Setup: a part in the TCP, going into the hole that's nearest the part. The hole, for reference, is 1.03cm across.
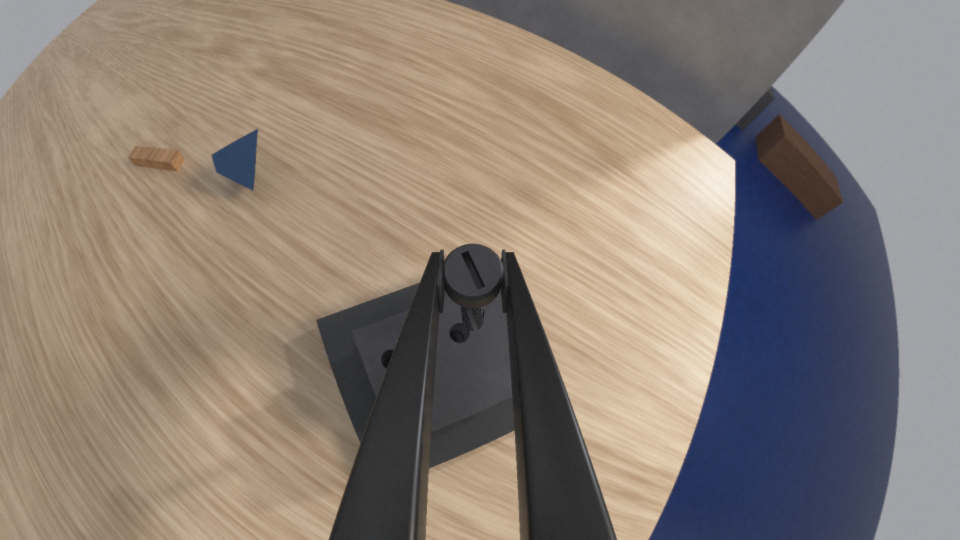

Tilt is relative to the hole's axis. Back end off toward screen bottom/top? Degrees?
Toward screen top, 2°

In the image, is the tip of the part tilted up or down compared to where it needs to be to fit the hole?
down
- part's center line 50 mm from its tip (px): (472, 280)
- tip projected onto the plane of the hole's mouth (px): (467, 329)

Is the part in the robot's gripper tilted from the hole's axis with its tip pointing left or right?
right

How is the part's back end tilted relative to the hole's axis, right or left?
left

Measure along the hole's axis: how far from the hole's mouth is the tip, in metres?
Unclear from nearly end-on: roughly 0.011 to 0.030 m. A look from the side would settle it.
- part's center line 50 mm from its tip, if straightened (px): (496, 287)

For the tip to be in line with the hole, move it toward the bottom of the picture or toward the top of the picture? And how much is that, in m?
down, 0.002 m

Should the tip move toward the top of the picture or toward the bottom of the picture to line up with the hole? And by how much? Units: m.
down, 0.002 m
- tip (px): (472, 321)
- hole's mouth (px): (459, 332)
